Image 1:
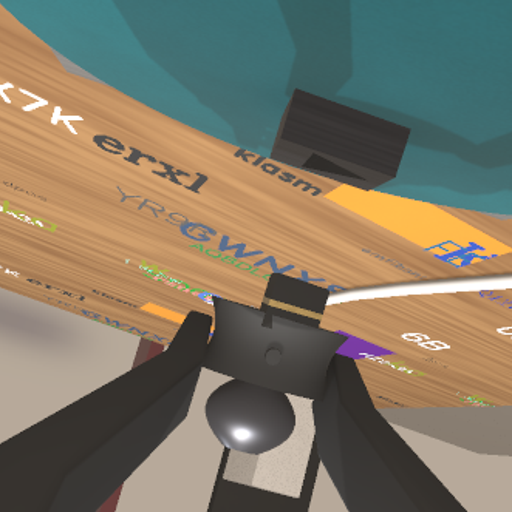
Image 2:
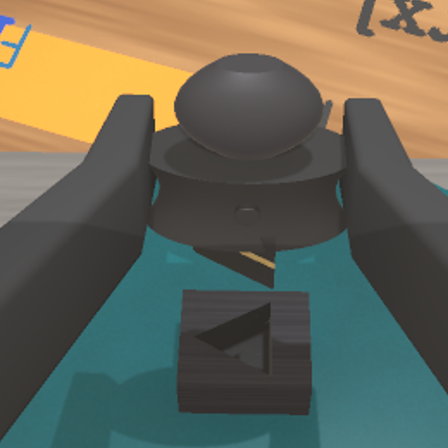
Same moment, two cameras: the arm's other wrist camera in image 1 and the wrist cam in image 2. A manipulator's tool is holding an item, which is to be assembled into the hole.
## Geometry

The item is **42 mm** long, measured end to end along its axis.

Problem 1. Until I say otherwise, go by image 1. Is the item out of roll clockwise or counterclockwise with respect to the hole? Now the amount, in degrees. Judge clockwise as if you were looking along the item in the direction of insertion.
0.0 degrees
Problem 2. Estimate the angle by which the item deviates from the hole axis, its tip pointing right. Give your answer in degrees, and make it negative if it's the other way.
0.0
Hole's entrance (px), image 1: [328, 167]
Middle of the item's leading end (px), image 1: [293, 278]
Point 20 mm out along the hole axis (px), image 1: [301, 253]
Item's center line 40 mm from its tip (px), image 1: [242, 440]
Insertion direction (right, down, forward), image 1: [0.29, -0.95, -0.13]
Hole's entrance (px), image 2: [245, 337]
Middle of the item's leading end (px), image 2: [246, 253]
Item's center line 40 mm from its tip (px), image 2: [249, 75]
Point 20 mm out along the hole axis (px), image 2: [246, 274]
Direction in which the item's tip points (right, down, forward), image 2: [-0.01, 0.71, 0.71]
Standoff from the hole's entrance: 25.9 mm
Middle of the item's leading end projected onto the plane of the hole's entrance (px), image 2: [245, 337]
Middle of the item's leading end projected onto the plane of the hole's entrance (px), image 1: [328, 167]
